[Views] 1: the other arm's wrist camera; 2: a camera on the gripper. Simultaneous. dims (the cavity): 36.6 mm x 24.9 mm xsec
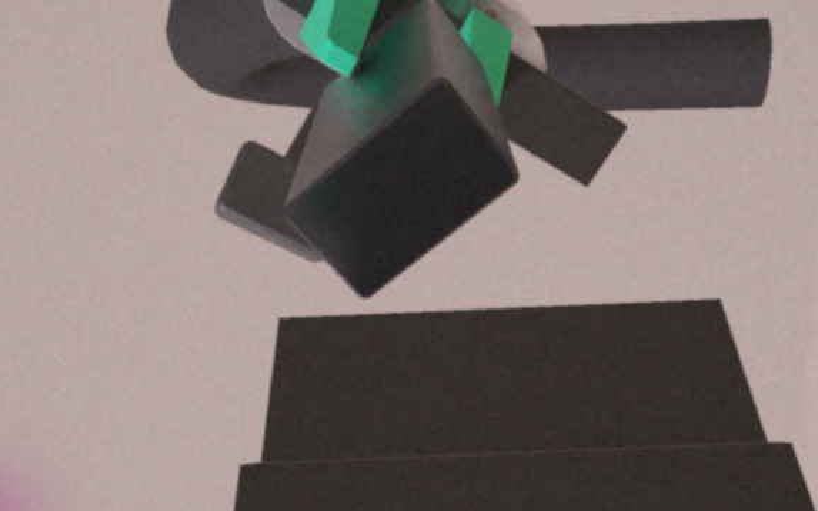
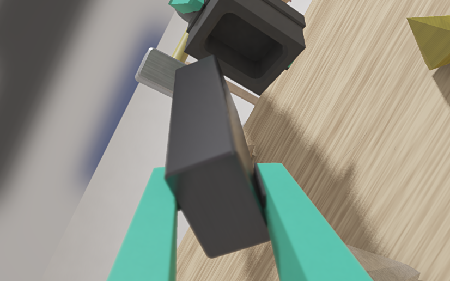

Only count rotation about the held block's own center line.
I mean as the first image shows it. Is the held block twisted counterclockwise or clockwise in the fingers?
Clockwise
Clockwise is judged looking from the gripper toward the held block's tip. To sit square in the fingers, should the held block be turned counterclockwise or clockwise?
Clockwise
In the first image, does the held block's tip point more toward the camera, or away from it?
Toward
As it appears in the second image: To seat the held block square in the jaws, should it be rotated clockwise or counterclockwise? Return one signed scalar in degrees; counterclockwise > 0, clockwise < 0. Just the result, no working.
-21
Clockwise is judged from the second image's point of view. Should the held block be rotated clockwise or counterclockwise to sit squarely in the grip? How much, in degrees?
Clockwise, 21°
